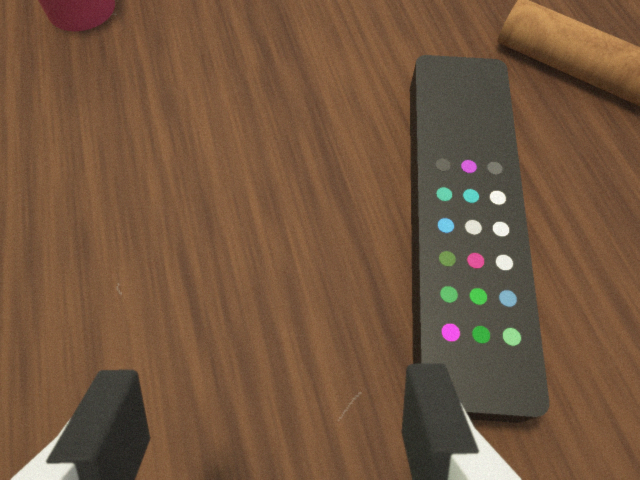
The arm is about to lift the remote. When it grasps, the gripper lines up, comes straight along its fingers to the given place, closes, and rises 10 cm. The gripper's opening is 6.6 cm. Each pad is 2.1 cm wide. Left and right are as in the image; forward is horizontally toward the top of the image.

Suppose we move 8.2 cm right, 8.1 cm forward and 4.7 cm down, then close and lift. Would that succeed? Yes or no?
No

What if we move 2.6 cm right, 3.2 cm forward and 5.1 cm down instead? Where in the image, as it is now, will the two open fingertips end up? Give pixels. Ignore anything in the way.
[268, 336] and [444, 332]

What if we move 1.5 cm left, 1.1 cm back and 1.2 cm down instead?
[95, 454] and [343, 448]

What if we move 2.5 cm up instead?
[107, 389] and [422, 382]

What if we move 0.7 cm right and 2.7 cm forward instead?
[184, 303] and [419, 298]

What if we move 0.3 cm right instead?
[157, 406] and [415, 400]

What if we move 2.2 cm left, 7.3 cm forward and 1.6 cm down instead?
[127, 193] and [317, 191]
